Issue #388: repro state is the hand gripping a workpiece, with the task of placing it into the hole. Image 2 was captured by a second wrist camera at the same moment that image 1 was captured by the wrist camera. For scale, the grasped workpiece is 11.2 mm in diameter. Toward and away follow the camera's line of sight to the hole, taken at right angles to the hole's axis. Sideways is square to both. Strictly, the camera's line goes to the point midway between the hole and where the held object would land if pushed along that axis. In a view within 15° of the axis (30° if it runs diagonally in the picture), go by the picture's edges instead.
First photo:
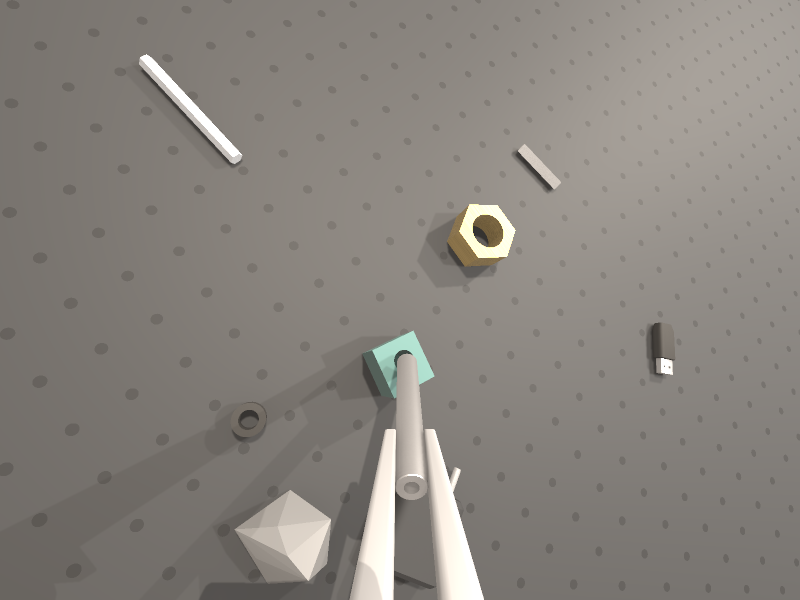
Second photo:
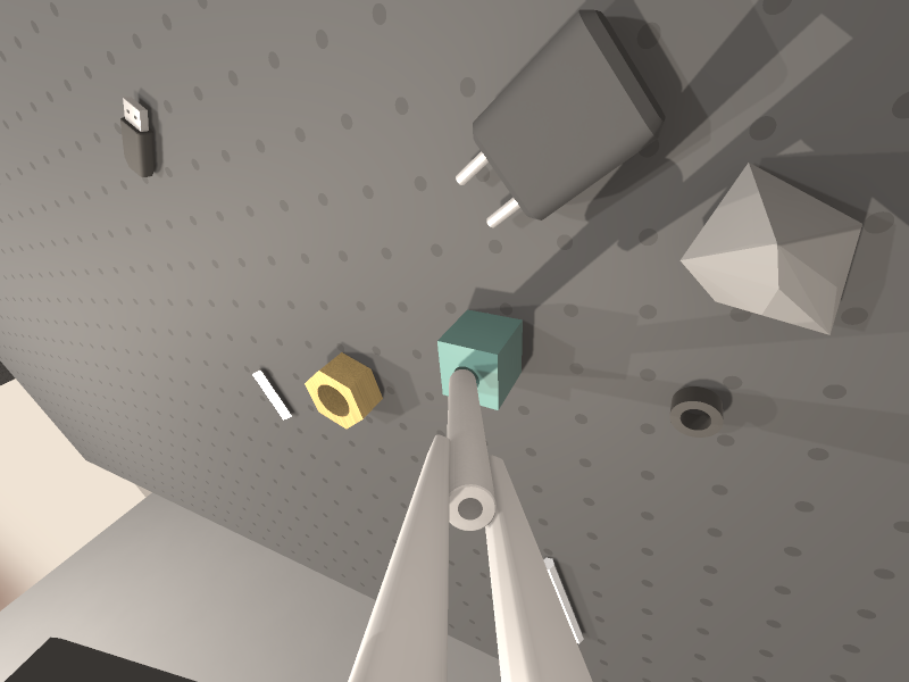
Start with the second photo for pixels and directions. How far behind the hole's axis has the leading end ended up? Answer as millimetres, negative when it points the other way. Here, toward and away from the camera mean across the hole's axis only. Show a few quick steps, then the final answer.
The second photo: leading end at (462, 382), hole at (466, 378)
The first photo: leading end at (407, 362), hole at (404, 360)
Let g be the gap along the axis, d the offset away from the second photo's camera, and s the offset to the right in the second photo
s ≈ -0.3 mm
In the second photo it looks 2.2 mm out along the axis: 0.72 g + 0.69 d = 2.2
In the first photo it looks 1.3 mm across the axis (down is positive): -0.97 d - 0.23 s = 1.3
Solving: g = 4.3 mm, d = -1.3 mm
Answer: -1.3
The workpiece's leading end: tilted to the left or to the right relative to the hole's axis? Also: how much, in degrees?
left, 12 deg
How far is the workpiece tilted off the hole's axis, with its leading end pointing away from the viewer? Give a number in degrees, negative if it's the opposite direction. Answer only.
33
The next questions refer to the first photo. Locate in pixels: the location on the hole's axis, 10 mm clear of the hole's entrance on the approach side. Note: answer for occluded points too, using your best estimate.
(409, 359)
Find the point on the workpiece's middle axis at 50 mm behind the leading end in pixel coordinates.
(409, 419)
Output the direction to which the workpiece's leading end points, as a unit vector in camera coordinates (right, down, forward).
[0.00, -0.32, 0.95]
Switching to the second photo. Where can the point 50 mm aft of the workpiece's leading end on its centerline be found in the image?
(465, 434)
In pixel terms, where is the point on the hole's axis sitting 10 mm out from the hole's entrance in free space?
(455, 392)
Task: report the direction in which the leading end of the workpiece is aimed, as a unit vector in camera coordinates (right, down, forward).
[0.00, -0.21, 0.98]
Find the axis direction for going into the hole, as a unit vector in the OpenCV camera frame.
[0.46, -0.51, 0.73]
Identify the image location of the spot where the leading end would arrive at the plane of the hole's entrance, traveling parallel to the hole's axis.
(467, 376)
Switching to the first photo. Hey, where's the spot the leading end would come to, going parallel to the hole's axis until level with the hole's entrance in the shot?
(404, 362)
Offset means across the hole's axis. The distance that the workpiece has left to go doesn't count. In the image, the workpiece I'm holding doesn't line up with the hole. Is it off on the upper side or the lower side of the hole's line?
lower
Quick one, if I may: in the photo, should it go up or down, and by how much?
Up, 1.3 mm
